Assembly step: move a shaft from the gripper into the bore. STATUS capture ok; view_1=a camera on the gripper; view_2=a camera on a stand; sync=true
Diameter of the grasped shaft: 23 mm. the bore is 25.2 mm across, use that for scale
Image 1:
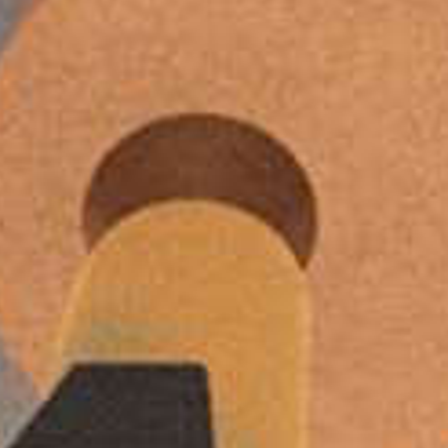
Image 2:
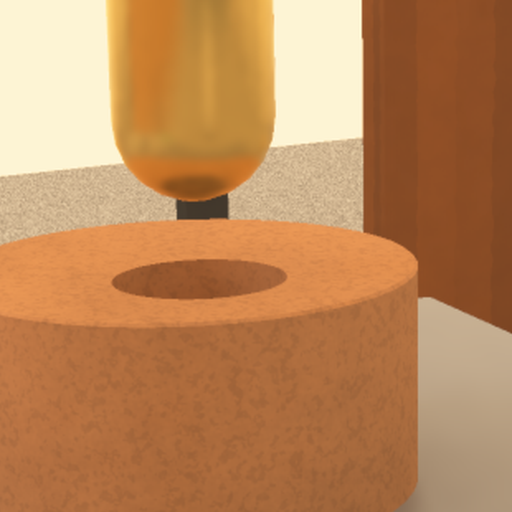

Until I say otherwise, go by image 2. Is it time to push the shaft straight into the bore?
Yes. It's lined up and straight, so push it straight in.
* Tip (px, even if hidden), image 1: (198, 267)
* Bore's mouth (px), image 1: (200, 222)
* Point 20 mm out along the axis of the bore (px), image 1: (186, 304)
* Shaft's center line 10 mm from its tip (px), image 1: (191, 311)
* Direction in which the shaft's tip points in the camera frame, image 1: [-0.08, -0.31, 0.95]
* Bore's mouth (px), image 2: (199, 278)
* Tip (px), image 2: (195, 198)
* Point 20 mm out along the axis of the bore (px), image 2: (194, 138)
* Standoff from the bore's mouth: 11.5 mm
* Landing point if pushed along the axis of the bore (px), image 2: (198, 277)
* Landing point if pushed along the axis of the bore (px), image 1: (205, 222)

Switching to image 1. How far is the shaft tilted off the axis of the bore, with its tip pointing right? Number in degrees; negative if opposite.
0
